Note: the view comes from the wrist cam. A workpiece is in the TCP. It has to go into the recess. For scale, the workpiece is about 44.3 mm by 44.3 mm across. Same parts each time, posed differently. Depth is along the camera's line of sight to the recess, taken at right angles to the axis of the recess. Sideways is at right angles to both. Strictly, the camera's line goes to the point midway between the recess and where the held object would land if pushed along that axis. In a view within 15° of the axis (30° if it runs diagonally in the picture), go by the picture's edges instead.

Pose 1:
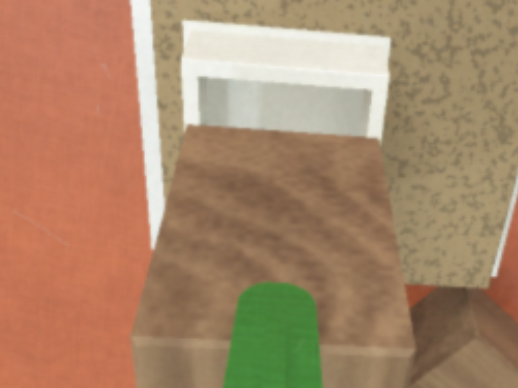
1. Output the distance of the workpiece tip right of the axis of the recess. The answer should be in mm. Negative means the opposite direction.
0.0
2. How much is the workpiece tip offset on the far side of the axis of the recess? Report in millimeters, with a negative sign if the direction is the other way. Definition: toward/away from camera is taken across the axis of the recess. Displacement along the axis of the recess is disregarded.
0.0

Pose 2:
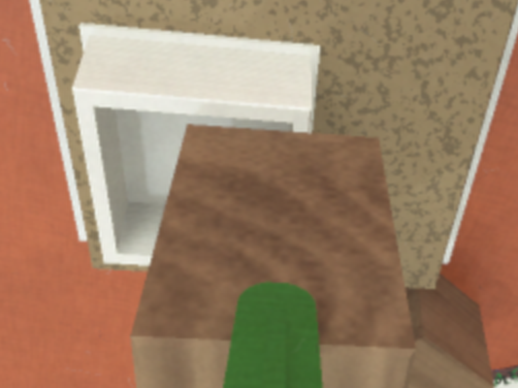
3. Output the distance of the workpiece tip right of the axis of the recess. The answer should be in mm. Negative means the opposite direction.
20.9

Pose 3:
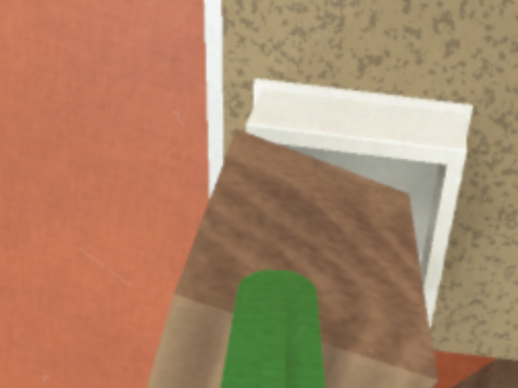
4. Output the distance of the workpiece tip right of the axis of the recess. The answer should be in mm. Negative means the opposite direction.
-12.8

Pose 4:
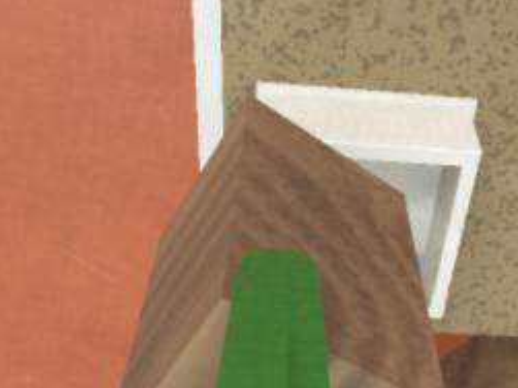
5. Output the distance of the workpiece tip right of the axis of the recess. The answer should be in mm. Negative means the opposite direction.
-20.4
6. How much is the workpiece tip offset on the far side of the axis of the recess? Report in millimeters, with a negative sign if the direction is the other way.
-9.0

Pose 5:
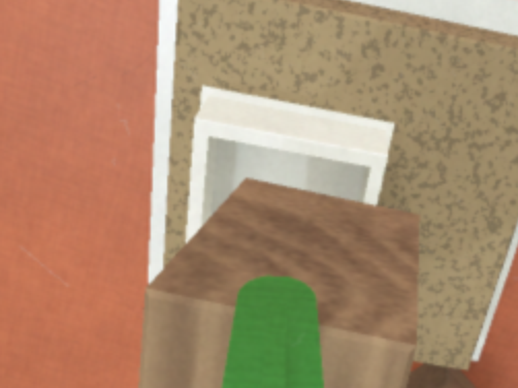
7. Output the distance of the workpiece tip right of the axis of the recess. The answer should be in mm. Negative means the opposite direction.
12.7

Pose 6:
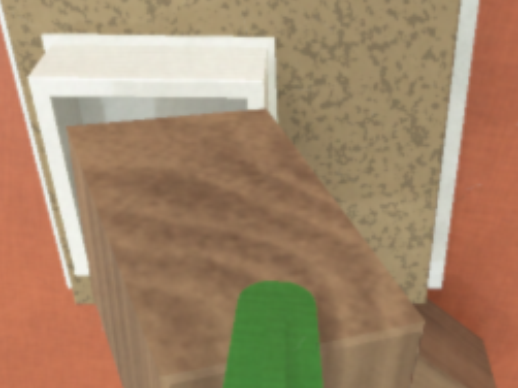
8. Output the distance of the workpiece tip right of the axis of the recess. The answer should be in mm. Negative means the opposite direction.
4.0
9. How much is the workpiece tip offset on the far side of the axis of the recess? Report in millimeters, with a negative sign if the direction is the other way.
-2.7

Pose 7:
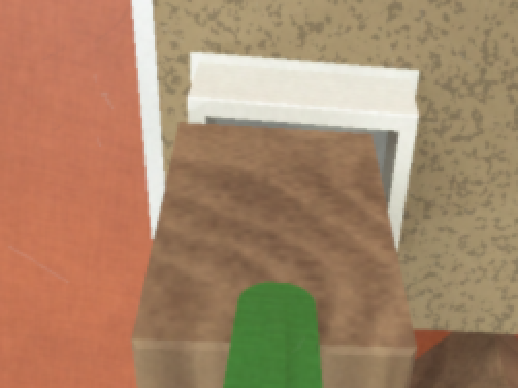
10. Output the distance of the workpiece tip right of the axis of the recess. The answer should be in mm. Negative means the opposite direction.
-6.2

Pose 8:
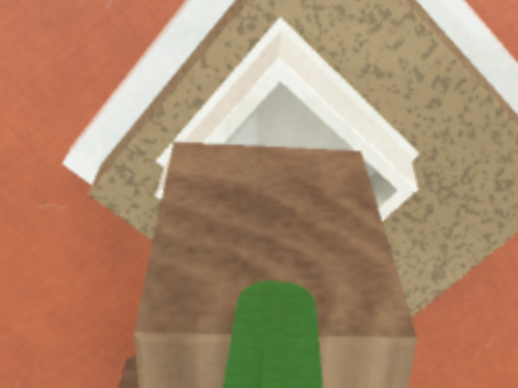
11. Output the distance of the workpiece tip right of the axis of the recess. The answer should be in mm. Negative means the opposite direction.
-5.2
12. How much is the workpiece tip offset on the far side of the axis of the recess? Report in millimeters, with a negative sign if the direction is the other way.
-4.4
